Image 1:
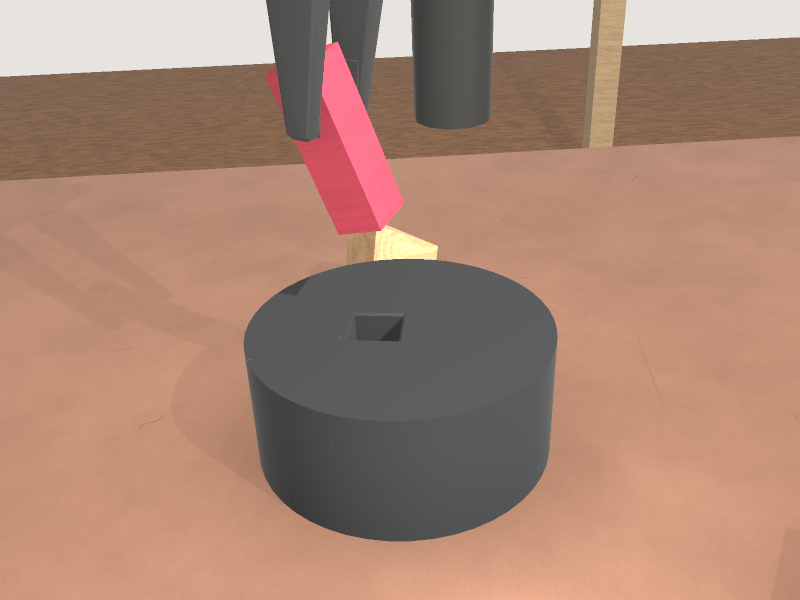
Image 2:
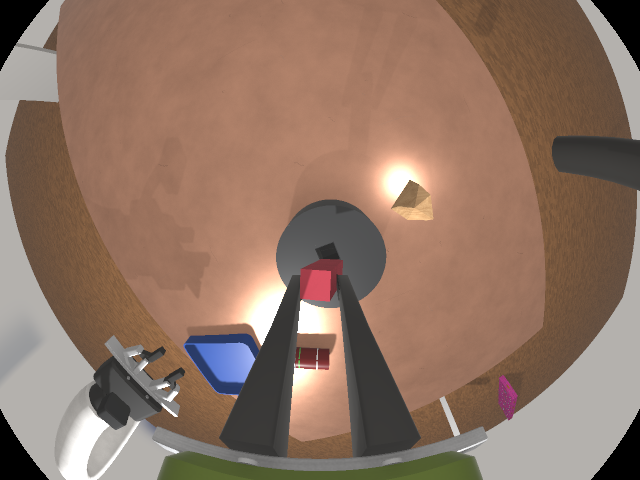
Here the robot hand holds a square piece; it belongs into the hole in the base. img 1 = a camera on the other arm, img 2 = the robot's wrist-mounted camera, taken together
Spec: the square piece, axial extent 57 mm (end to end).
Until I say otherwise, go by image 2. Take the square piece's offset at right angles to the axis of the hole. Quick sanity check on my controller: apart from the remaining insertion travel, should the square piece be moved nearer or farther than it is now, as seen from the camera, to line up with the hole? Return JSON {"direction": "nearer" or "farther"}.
{"direction": "farther"}

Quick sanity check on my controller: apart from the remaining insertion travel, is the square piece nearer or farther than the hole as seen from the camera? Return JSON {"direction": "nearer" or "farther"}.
{"direction": "nearer"}

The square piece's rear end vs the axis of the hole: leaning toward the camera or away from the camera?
toward

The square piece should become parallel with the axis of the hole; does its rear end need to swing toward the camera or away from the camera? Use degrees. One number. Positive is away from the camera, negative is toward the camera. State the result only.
16.3

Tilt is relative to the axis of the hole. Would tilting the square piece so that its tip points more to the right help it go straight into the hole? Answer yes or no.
no

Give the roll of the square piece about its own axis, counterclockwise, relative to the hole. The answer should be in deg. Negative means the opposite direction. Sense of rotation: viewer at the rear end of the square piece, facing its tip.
-22.3

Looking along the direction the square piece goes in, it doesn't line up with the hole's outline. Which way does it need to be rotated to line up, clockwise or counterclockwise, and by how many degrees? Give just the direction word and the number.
counterclockwise 22.3

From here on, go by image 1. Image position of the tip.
(371, 218)

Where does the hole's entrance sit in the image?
(376, 326)

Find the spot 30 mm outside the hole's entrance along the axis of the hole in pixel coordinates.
(371, 250)

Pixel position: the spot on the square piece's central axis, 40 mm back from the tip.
(323, 110)

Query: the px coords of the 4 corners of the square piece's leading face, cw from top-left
(362, 207), (404, 202), (381, 230), (338, 235)

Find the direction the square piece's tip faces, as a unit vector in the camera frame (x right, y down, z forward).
[0.35, 0.80, 0.49]

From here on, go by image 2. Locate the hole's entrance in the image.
(327, 254)

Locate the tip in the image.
(331, 270)

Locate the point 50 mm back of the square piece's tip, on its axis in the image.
(317, 282)

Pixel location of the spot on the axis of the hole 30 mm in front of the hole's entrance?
(328, 266)

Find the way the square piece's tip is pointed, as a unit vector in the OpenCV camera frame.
[0.21, -0.02, 0.98]

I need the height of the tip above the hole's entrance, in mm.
40.0 mm

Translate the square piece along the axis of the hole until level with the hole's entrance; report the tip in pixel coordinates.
(330, 252)

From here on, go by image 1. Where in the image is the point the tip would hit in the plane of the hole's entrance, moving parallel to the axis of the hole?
(376, 321)
